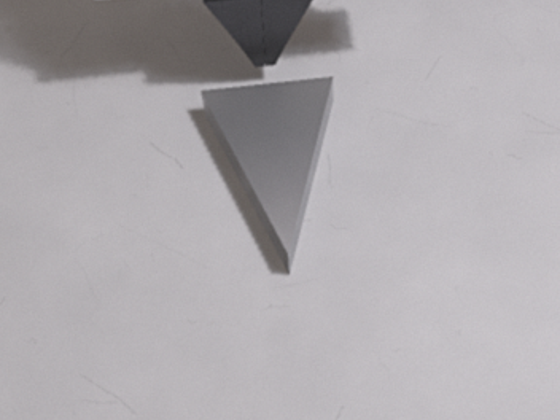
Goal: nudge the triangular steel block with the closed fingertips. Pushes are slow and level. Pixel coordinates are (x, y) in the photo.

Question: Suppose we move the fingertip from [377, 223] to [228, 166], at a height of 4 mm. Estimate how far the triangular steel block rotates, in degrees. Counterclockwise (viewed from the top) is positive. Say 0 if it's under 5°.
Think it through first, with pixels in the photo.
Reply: In the photo, it goes mostly left.
The center of mass is at [274, 148]. Projected to the push's height, it's at [275, 155].
The push's line passes below the center of mass.
Pushing left, below the center of mass, turns it clockwise.
Answer: -55
